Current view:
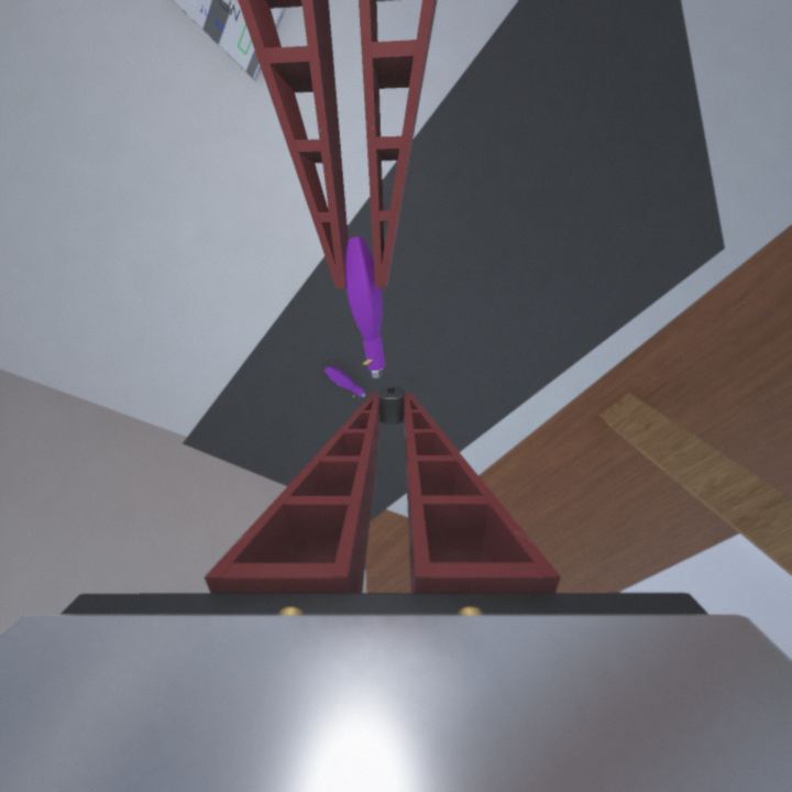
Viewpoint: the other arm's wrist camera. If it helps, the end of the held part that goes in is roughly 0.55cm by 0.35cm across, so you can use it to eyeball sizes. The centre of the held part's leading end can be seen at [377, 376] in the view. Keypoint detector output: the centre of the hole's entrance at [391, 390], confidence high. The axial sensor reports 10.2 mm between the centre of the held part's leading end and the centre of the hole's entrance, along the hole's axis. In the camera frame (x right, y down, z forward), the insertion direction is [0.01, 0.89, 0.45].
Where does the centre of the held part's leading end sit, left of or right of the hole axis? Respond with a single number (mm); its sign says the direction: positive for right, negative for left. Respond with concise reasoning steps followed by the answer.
Leading end at [377, 376], hole at [391, 390]
Gap along the axis ≈ 10.2 mm
Pushed straight in, it lands at [378, 393]
Its miss has a component of 12.3 px left
Scale that way ≈ 1.82 px/mm
Offset = 12.3 / 1.82 = 6.8 mm
=> -6.8
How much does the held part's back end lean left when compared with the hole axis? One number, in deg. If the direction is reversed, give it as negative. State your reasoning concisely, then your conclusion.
Leading end at [377, 376]
50 mm back along its center line: [361, 273]
If it were straight, that would be at [373, 272]
The difference has a component of 11.7 px left
At about 2.22 px/mm, that's 11.7 / 2.22 = 5.3 mm
Its back end leans asin(5.3 / 50) = 6° that way, so its leading end points right
=> +6
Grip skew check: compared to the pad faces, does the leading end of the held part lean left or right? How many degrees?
6 degrees right
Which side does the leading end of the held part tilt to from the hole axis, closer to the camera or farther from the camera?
Closer
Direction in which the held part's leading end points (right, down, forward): [0.12, 0.91, 0.39]
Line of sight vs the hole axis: 64 degrees
